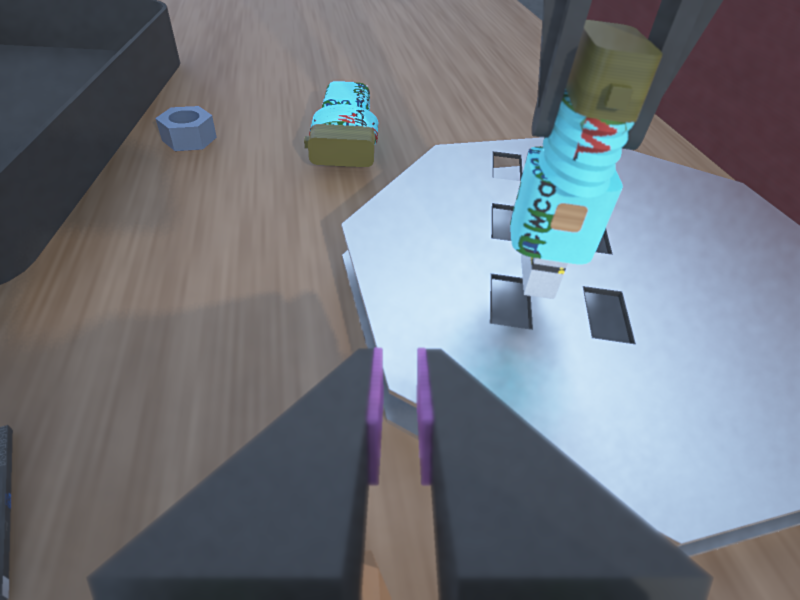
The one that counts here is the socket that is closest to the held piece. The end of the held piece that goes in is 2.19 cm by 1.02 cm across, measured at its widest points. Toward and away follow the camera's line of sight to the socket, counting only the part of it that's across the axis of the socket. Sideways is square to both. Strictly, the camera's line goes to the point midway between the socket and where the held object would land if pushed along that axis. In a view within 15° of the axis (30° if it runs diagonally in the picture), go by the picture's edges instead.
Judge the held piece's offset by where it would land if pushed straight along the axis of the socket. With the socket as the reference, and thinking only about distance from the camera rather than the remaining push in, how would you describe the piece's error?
Further from the camera than the target
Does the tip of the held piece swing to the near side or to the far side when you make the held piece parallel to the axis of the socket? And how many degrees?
5° to the far side
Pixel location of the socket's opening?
(510, 300)
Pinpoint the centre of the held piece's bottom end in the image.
(536, 278)
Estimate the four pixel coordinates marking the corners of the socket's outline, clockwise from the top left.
(492, 274), (527, 279), (530, 327), (492, 322)
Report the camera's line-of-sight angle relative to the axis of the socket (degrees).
48
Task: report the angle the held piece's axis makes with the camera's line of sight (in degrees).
56
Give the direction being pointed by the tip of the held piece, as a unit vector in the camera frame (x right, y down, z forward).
[-0.09, 0.76, 0.64]
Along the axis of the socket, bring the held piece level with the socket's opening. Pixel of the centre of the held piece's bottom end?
(529, 299)
